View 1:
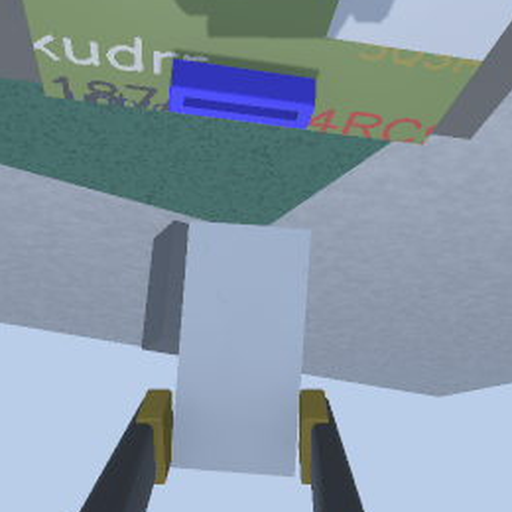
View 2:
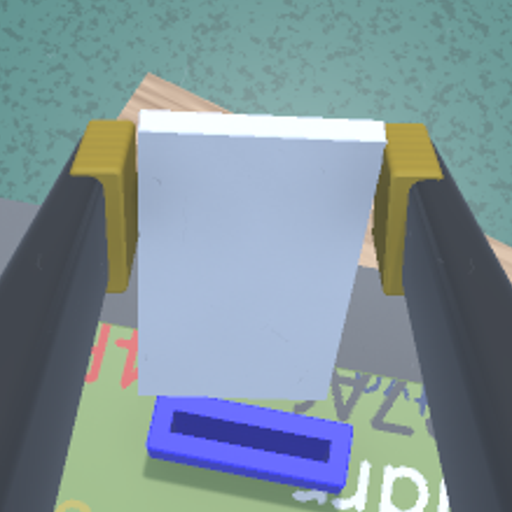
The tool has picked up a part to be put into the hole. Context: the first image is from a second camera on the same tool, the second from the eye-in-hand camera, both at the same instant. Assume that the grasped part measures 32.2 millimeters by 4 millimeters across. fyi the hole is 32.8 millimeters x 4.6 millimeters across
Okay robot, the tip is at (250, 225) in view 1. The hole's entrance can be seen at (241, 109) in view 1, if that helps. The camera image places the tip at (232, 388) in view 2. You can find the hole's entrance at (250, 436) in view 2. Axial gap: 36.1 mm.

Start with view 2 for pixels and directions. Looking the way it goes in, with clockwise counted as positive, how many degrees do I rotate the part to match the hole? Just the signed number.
+10

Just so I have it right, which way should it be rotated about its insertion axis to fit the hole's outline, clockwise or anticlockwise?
Clockwise

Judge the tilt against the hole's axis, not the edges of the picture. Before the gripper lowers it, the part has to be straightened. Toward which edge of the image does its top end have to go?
Left

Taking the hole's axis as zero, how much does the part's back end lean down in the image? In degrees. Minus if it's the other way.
-18

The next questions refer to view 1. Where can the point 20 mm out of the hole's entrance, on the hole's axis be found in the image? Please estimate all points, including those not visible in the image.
(237, 170)

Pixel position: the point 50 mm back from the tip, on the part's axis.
(236, 414)

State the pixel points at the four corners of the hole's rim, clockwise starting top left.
(183, 96), (299, 112), (295, 120), (183, 106)

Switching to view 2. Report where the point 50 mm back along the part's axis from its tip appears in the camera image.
(254, 198)

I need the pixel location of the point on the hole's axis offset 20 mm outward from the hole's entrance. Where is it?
(254, 414)

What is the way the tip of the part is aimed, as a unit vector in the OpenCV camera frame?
[-0.08, 0.70, 0.71]

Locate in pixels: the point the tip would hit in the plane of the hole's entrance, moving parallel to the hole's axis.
(229, 431)

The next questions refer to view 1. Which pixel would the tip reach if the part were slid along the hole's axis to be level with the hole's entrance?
(256, 111)

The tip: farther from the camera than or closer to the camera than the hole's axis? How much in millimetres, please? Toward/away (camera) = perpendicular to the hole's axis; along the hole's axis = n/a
Farther, 1 mm

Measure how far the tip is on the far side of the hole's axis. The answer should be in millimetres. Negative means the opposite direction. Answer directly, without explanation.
1
